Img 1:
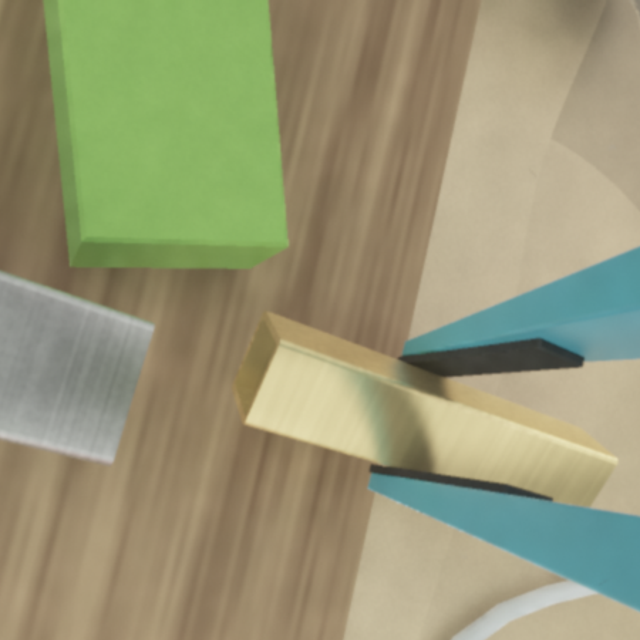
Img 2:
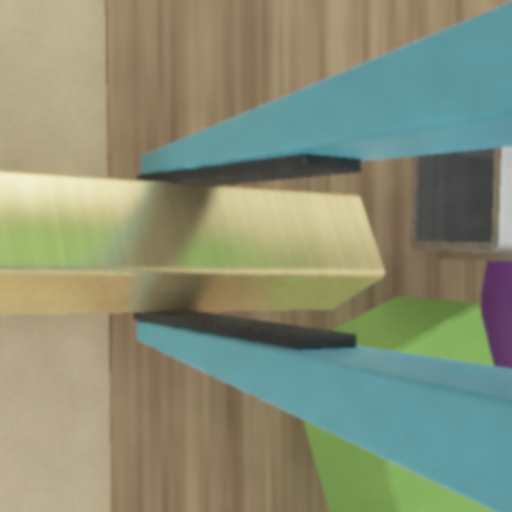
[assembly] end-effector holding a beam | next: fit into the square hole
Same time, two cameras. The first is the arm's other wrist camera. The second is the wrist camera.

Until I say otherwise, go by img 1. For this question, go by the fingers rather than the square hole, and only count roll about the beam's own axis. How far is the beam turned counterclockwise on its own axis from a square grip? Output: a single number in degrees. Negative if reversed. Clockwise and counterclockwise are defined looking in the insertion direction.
27
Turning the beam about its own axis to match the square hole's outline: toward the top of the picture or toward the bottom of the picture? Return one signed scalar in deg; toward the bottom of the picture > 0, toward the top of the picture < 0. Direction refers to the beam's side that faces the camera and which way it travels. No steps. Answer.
-27
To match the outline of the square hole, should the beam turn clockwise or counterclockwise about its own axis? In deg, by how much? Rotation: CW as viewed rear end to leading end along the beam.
27 degrees clockwise
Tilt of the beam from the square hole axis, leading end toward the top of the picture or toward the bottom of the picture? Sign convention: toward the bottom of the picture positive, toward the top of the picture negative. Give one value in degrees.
0
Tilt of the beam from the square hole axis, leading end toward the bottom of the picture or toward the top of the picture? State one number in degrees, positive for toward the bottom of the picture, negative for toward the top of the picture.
0
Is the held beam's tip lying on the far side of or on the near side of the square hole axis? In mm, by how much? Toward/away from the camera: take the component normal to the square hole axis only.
7.5 mm to the far side
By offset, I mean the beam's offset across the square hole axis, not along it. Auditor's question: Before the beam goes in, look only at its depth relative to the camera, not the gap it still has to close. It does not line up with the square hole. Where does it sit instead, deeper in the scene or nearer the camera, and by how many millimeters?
Deeper in the scene, 7.5 mm
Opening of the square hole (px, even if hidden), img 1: x=122, y=395
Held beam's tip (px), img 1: x=254, y=365
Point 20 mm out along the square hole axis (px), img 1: x=257, y=434
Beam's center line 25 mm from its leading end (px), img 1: x=386, y=409
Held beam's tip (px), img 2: x=343, y=253
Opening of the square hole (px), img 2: x=453, y=194
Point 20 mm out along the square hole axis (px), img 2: x=365, y=186
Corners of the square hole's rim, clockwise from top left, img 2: x=418, y=150, x=494, y=141, x=491, y=242, x=415, y=241
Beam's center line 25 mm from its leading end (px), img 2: x=219, y=250
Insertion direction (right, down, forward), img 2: [0.88, 0.03, 0.47]
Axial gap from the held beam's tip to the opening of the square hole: 18.5 mm
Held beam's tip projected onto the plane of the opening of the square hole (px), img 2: x=422, y=255
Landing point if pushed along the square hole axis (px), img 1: x=137, y=326
